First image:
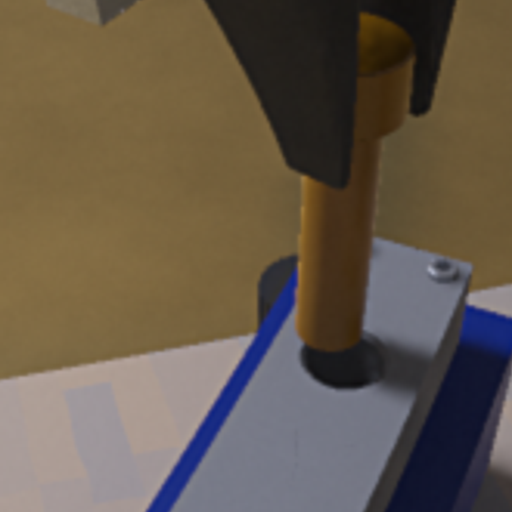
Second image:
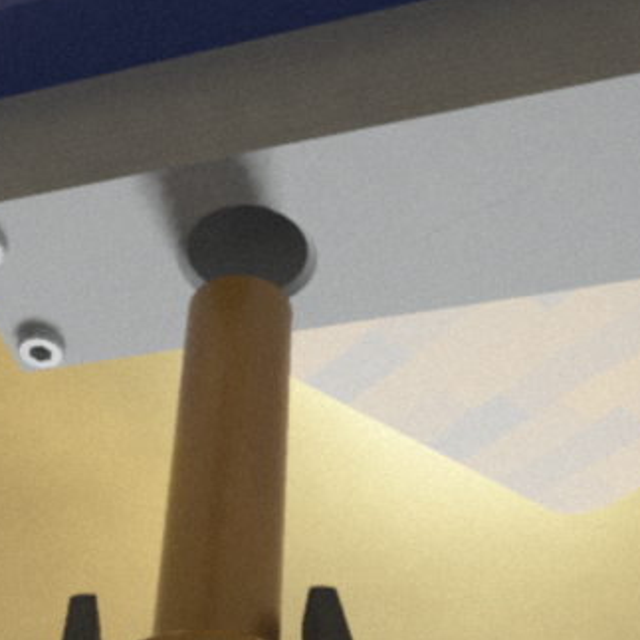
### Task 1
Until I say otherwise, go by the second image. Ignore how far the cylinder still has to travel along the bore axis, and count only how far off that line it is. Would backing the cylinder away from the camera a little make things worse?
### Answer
Yes
